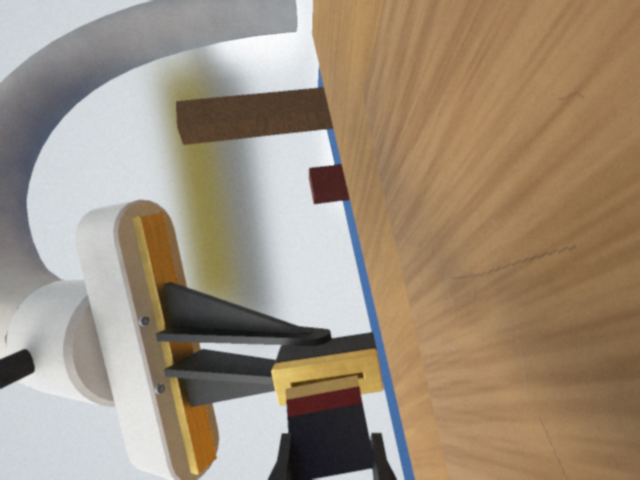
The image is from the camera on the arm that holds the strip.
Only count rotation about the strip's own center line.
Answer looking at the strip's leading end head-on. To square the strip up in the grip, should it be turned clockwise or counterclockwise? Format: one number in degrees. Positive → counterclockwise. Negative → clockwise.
8
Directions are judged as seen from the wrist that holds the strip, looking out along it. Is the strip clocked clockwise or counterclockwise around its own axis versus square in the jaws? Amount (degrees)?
counterclockwise, 8°
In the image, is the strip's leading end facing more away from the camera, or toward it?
away
